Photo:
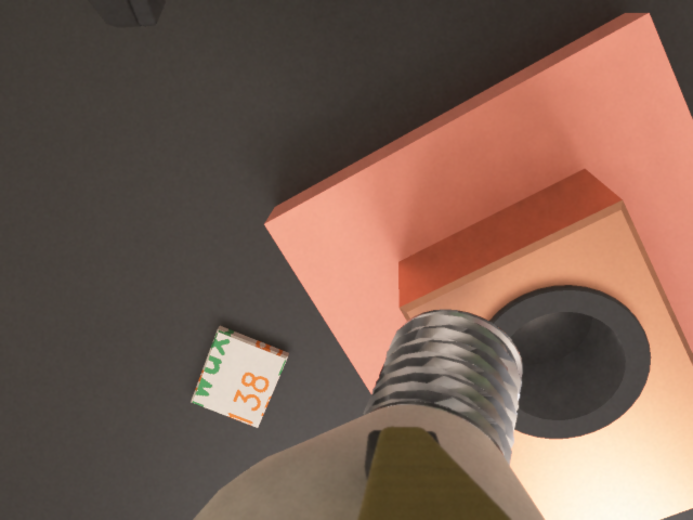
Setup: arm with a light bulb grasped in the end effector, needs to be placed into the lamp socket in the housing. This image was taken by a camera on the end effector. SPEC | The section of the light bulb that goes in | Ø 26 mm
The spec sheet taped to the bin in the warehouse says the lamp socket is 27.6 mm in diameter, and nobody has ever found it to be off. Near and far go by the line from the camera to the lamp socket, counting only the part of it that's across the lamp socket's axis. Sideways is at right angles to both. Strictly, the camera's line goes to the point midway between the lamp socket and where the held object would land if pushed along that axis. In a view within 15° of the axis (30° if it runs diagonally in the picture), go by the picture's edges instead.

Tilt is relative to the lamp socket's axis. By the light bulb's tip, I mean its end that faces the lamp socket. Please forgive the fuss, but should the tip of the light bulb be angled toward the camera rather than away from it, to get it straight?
No
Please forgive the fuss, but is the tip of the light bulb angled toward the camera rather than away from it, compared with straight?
Yes
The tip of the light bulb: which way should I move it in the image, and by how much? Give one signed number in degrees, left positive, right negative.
18°
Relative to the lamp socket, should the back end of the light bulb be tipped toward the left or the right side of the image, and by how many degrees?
Toward the right side, 18 degrees
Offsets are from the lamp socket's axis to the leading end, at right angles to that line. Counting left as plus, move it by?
-19.7 mm
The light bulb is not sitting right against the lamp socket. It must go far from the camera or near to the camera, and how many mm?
Far from the camera, by 20.0 mm.
